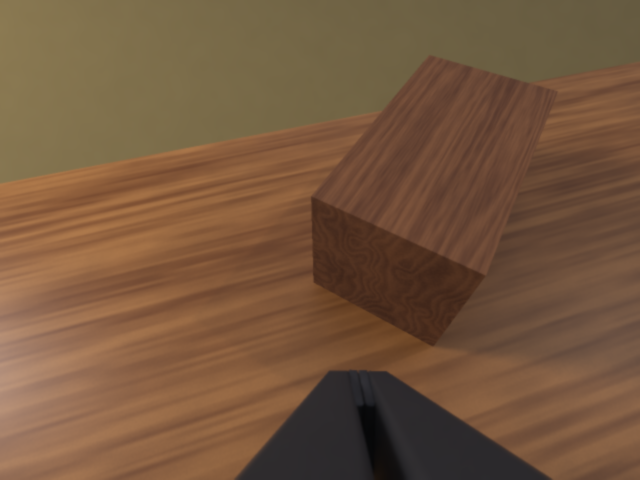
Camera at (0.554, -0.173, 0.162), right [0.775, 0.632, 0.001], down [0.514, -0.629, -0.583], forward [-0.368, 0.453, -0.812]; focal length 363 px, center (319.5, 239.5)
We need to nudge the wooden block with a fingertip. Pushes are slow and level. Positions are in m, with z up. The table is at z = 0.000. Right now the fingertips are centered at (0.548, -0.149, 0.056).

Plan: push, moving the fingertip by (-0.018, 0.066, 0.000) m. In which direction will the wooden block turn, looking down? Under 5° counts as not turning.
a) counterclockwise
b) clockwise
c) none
c

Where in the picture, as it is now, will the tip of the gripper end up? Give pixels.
(421, 222)

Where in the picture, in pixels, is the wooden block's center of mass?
(431, 190)

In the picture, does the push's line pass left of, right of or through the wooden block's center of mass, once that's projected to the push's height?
Through it

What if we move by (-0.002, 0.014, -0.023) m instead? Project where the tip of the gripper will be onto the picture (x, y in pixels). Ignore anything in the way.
(371, 377)

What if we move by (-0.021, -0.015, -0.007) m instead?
(267, 398)

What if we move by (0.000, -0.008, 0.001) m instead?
(339, 425)

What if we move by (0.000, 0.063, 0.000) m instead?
(462, 251)
